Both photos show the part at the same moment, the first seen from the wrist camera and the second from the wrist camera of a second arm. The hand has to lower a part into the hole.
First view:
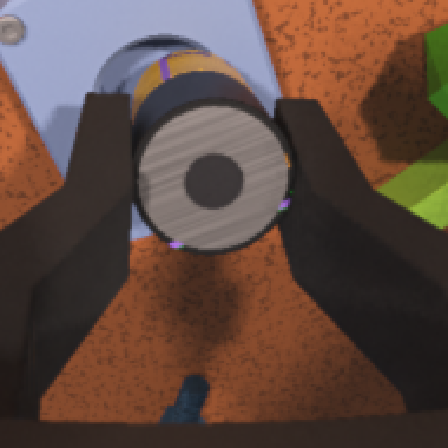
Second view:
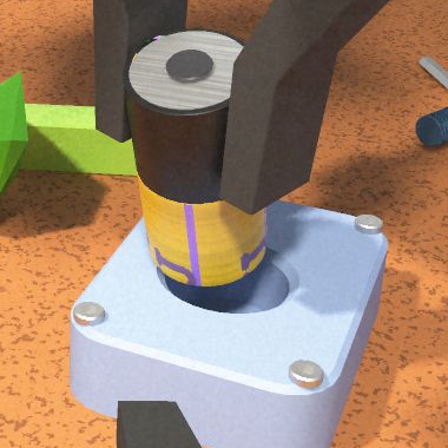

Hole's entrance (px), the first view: x=160, y=96
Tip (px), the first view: x=190, y=108
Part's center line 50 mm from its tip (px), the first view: x=213, y=180
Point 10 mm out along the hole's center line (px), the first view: x=166, y=120
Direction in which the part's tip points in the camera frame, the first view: [0.02, -0.22, 0.98]
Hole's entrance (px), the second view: x=227, y=273
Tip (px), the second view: x=207, y=241
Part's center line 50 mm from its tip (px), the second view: x=189, y=68
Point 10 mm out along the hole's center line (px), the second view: x=230, y=233
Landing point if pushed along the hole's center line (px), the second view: x=205, y=262
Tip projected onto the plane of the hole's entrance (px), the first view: x=187, y=95
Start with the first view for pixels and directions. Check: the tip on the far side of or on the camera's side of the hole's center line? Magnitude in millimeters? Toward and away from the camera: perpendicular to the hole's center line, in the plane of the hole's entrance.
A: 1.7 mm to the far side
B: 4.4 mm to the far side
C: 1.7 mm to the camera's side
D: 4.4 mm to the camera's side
A
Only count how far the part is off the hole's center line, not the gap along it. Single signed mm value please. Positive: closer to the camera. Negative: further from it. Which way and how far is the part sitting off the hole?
-1.7
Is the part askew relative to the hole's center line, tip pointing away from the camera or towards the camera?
Away
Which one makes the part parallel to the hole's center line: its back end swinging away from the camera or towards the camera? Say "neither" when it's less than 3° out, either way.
Away
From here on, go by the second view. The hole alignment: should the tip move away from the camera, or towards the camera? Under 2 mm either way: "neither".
Towards
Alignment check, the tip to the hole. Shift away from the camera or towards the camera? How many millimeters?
Towards, 3.6 mm
